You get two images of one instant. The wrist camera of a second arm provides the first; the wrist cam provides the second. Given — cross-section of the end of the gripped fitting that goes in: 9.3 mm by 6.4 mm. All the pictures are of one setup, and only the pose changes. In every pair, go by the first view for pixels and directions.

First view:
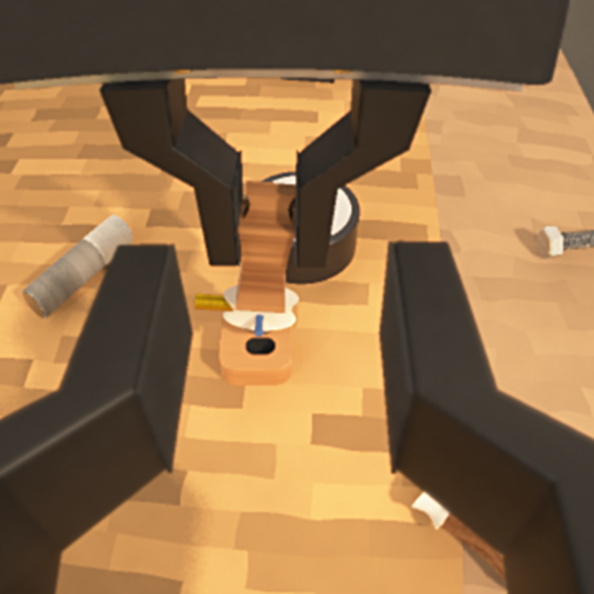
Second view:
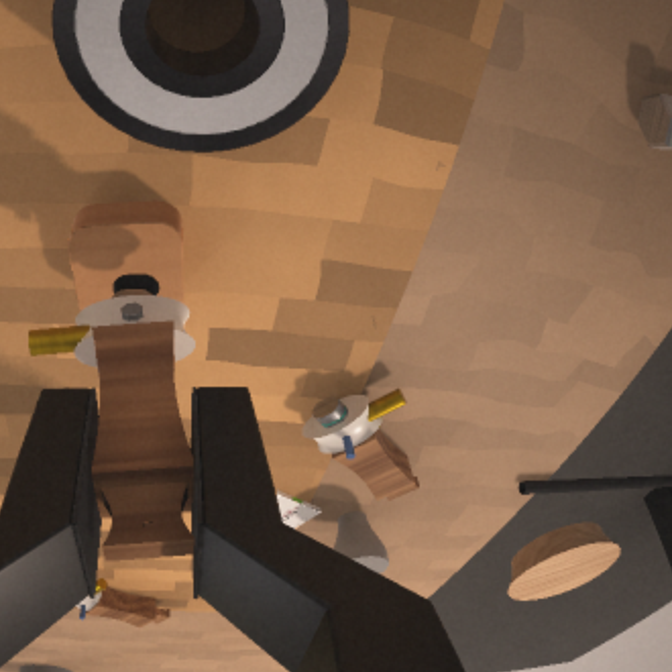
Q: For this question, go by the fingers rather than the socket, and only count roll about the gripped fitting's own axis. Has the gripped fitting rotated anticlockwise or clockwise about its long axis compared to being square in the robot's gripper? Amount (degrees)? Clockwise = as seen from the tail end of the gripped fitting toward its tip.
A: 0 degrees
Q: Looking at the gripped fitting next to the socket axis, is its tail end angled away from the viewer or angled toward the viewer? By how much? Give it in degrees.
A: 0 degrees
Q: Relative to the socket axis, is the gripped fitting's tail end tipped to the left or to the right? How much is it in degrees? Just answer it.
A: 5 degrees right
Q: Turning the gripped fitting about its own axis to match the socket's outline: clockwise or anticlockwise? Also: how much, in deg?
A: 1 degree anticlockwise
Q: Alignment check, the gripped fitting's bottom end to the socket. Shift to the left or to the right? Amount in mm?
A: 0.3 mm right
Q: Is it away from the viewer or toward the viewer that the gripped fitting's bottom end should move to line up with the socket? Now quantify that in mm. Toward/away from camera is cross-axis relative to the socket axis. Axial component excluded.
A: 2.1 mm toward
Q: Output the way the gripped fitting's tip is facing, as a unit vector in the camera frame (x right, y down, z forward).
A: [-0.11, 0.61, 0.78]

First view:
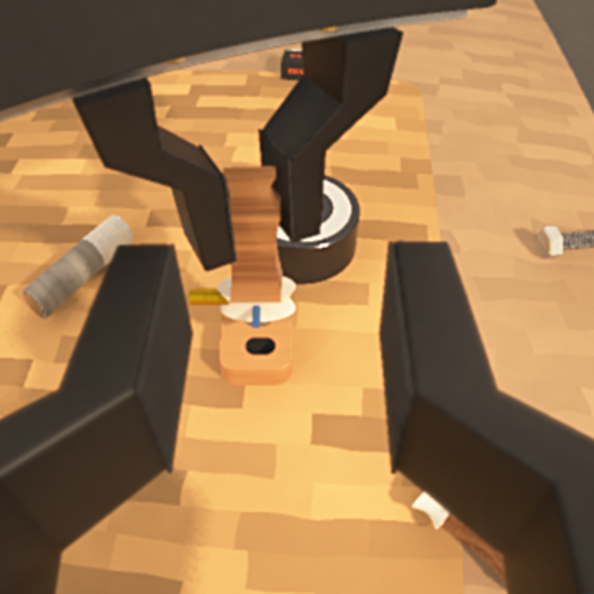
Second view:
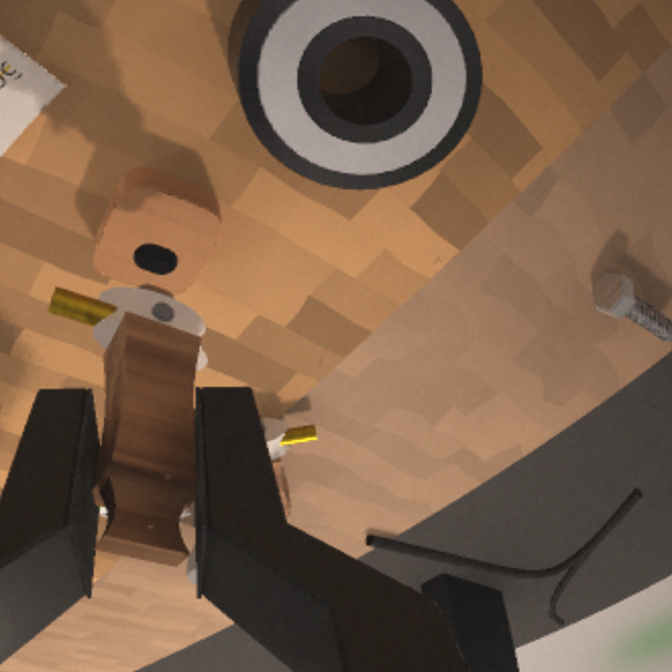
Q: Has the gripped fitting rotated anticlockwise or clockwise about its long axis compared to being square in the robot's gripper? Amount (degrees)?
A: 25 degrees clockwise
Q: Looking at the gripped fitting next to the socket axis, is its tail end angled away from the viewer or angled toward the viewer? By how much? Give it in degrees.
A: 0 degrees
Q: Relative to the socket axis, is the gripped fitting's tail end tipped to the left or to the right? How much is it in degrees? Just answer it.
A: 0 degrees
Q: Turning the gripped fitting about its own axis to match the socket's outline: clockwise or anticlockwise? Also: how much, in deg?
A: 0 degrees
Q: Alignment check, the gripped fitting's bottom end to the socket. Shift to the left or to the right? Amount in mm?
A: 0.1 mm right
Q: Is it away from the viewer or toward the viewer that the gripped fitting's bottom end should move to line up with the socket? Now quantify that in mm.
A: 0.1 mm away
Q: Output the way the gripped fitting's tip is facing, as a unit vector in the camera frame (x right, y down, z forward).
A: [-0.01, 0.60, 0.80]
